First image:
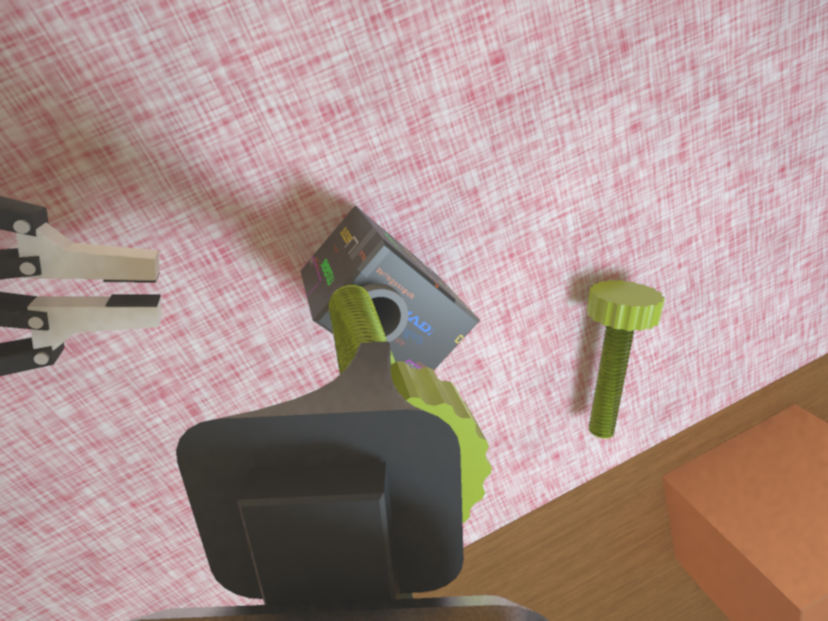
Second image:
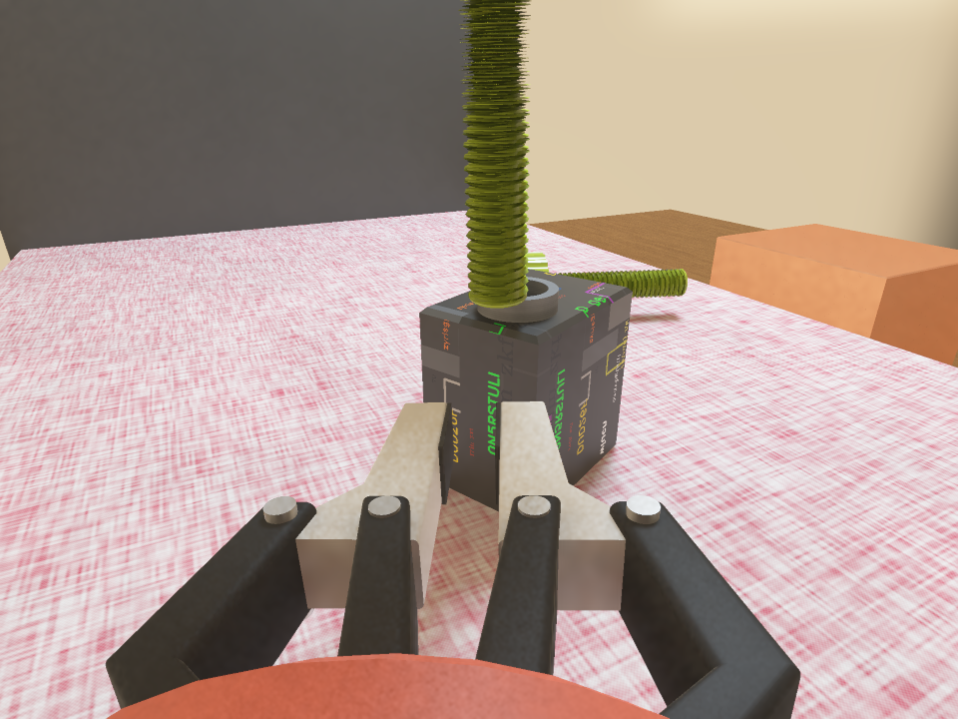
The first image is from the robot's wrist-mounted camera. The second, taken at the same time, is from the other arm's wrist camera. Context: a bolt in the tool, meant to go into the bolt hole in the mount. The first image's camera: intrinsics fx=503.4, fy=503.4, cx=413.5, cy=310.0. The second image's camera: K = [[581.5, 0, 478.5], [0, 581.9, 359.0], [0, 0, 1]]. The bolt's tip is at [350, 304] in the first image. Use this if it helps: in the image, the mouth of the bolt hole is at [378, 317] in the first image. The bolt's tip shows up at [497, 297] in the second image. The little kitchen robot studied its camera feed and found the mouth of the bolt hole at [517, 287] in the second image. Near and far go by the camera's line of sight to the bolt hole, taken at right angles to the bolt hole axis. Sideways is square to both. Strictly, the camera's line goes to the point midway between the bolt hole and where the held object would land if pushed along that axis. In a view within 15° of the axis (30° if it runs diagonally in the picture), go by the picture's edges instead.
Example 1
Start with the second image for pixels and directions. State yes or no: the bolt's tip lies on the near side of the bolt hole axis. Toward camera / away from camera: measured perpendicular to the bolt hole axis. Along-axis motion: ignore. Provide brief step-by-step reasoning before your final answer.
The second image: tip at [497, 297], bolt hole at [517, 287]
The first image: tip at [350, 304], bolt hole at [378, 317]
Let g be the gap along the axis, d the offset away from the second image's camera, and s the offset to the right in the second image
s ≈ -6.8 mm
In the second image it looks -3.4 mm out along the axis: 0.96 g + 0.29 d = -3.4
In the first image it looks -8.5 mm across the axis (right is positive): 0.85 d - 0.53 s = -8.5
Solving: g = 0.8 mm, d = -14.2 mm
=> yes

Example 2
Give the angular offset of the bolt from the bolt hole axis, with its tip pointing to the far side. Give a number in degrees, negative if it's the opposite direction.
4

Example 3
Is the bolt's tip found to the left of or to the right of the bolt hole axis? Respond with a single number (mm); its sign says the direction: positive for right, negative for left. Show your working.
Tip at [497, 297], bolt hole at [517, 287]
Gap along the axis ≈ 0.8 mm
Pushed straight in, it lands at [497, 299]
Its miss has a component of 19.8 px left
Scale that way ≈ 2.92 px/mm
Offset = 19.8 / 2.92 = 6.8 mm
=> -6.8
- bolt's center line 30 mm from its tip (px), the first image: [357, 332]
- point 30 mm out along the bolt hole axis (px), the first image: [394, 347]
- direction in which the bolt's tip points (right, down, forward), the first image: [-0.21, -0.38, 0.90]
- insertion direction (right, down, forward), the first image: [-0.28, -0.40, 0.87]
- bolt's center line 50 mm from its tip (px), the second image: [496, 137]
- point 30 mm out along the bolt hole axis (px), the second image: [520, 200]
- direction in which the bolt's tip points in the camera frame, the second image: [0.03, 0.88, 0.47]
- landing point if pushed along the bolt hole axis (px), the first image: [350, 303]
